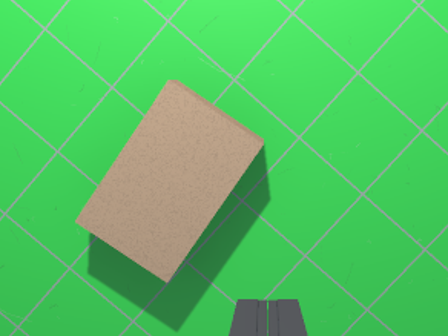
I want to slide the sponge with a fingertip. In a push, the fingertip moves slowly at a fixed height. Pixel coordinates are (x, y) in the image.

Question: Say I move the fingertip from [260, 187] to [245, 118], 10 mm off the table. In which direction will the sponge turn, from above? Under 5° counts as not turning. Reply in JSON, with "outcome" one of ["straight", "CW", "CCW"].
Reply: {"outcome": "CCW"}
